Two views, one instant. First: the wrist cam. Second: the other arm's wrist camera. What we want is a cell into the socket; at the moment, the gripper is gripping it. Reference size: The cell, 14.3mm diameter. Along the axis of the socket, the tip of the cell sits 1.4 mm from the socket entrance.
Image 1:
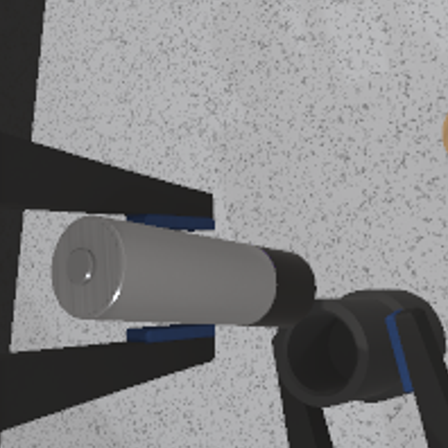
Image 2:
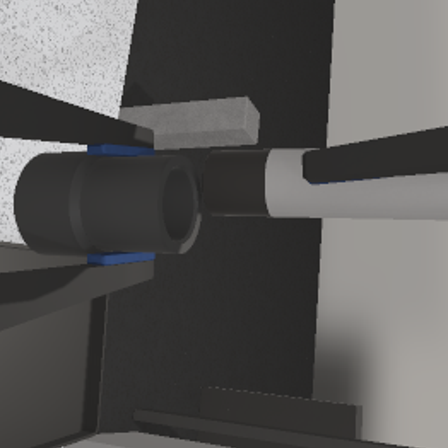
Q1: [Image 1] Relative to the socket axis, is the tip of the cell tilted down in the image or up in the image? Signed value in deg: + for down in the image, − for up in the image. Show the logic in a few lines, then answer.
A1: Tip at (284, 289)
50 mm back along its center line: (84, 266)
If it were straight, that would be at (84, 292)
The difference has a component of 25.1 px up in the image
At about 7.35 px/mm, that's 25.1 / 7.35 = 3.4 mm
Its back end leans asin(3.4 / 50) = 4° that way, so its tip points down in the image
Answer: 4

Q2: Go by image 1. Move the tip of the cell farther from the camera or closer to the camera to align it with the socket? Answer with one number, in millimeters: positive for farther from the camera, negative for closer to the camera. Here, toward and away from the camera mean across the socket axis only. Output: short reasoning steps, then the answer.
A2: Image 1: tip at (284, 289), socket at (319, 352)
Image 2: tip at (212, 183), socket at (181, 204)
Let g be the gap along the axis, d the offset away from image 1's camera, and s the offset downward in image 1
s ≈ -12.2 mm
In image 1 it looks 4.7 mm out along the axis: 0.51 g + 0.86 d + 0.07 s = 4.7
In image 2 it looks 6.8 mm out along the axis: 0.9 g + 0.03 d - 0.44 s = 6.8
Solving: g = 1.4 mm, d = 5.6 mm
Answer: -5.6

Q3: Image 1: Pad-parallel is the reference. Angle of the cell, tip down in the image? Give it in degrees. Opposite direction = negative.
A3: 5

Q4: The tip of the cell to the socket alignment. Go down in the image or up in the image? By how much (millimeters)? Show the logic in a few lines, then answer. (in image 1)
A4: Tip at (284, 289), socket at (319, 352)
Gap along the axis ≈ 1.4 mm
Pushed straight in, it lands at (288, 289)
Its miss has a component of 65.6 px up in the image
Scale that way ≈ 5.38 px/mm
Offset = 65.6 / 5.38 = 12.2 mm
Answer: 12.2 mm down
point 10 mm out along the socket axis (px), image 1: (290, 357)
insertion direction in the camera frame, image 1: [0.56, 0.03, 0.83]
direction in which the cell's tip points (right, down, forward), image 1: [0.56, 0.10, 0.82]
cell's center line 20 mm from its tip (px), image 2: (303, 183)
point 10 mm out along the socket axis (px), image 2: (227, 204)
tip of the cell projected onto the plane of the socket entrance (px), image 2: (206, 183)
